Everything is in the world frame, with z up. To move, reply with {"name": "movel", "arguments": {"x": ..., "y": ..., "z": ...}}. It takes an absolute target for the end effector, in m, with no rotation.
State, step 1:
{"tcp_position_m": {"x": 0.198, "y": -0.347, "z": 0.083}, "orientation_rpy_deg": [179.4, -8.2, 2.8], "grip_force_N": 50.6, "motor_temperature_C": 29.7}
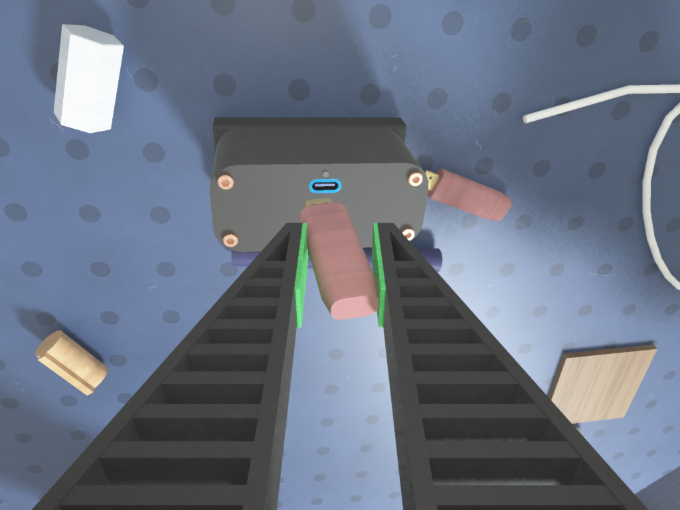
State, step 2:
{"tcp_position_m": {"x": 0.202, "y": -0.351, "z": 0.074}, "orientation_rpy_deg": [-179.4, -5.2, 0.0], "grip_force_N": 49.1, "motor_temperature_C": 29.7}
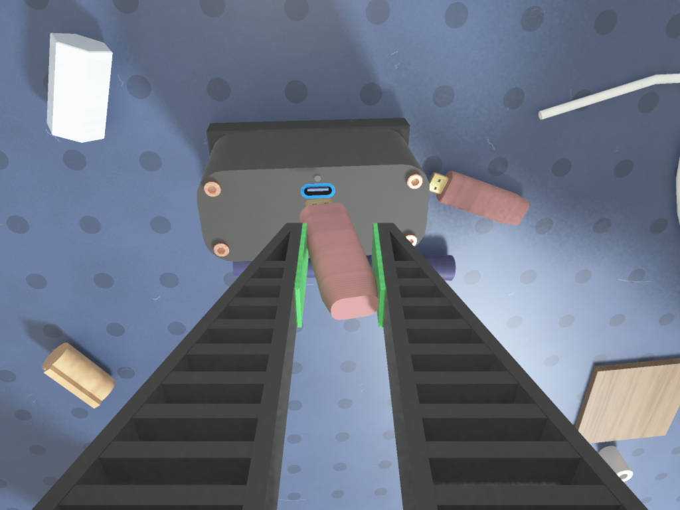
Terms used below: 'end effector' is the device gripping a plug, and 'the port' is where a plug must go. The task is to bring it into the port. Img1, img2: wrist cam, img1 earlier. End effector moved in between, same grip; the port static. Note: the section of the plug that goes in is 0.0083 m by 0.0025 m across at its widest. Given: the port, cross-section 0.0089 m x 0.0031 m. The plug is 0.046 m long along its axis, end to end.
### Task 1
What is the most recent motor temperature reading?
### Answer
29.7 C

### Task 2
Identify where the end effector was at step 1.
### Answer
{"x": 0.198, "y": -0.347, "z": 0.083}
